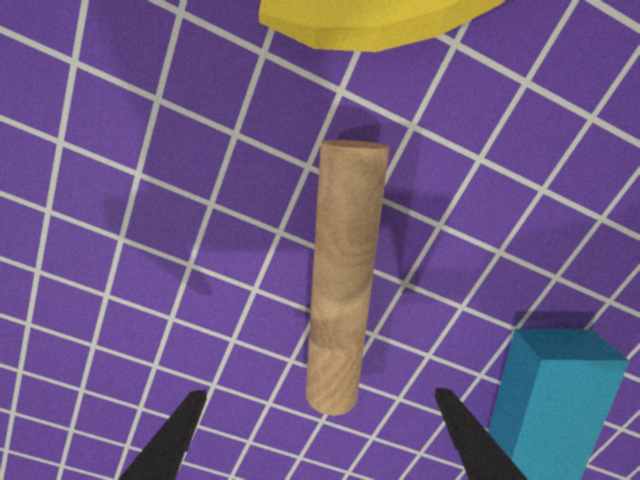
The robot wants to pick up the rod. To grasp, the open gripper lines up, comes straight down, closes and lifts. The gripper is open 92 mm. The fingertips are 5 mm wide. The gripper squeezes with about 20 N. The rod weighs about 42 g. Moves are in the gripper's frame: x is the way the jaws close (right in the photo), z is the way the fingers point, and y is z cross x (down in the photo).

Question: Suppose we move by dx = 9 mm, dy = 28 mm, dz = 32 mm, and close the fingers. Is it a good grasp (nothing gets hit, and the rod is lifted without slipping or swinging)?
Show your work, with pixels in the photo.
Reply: Open fingertips: [248, 388] and [426, 387]
Their height above the table: 14 mm
Way in: clear.
The fingers overlap it by 13 mm from their tips.
Width at the pads: 26 mm
Once gripped, the pads press on it about 5° from head-on.
Weight: about 42 g
Center of mass: [341, 286], 59 mm horizontally from the middle of where it's gripped
The pads can hold that.
Answer: Yes.
